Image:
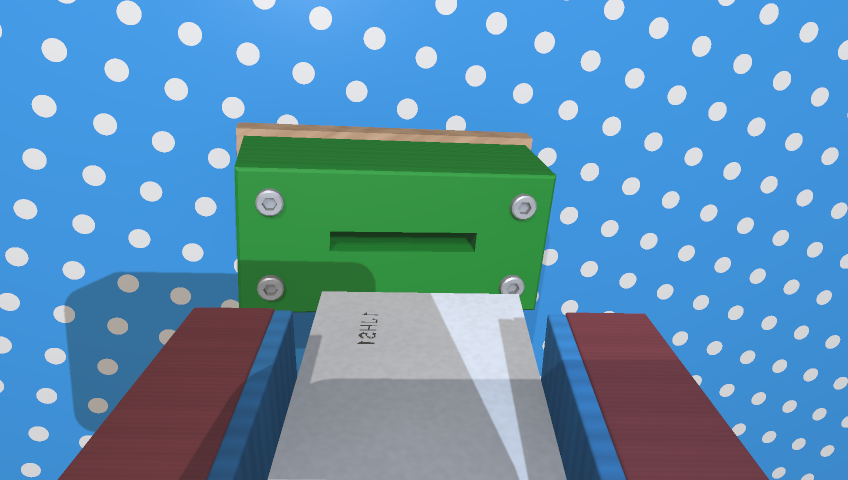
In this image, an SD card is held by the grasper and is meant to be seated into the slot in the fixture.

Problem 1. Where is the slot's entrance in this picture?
(404, 241)
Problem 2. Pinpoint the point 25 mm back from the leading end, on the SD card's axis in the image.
(418, 434)
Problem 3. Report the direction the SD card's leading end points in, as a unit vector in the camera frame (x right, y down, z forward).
[0.00, -0.41, 0.91]
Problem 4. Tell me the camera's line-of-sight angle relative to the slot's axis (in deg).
25°
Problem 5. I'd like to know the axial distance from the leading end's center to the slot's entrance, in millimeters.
34 mm
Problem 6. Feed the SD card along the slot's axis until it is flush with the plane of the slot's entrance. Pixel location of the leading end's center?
(389, 200)
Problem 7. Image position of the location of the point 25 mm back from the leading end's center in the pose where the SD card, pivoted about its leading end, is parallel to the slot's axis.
(462, 433)
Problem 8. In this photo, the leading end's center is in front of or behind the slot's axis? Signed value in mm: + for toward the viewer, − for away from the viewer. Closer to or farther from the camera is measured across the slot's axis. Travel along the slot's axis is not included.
8
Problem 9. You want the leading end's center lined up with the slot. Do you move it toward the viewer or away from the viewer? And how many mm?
Away, 8 mm
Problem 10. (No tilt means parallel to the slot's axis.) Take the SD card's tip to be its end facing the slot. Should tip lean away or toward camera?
toward
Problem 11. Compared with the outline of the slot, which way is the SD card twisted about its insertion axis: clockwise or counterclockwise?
It's twisted counterclockwise.
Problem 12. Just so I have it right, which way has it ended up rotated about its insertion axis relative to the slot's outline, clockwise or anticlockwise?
Anticlockwise
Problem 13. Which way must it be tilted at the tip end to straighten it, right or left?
left
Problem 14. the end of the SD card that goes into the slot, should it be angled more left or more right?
left
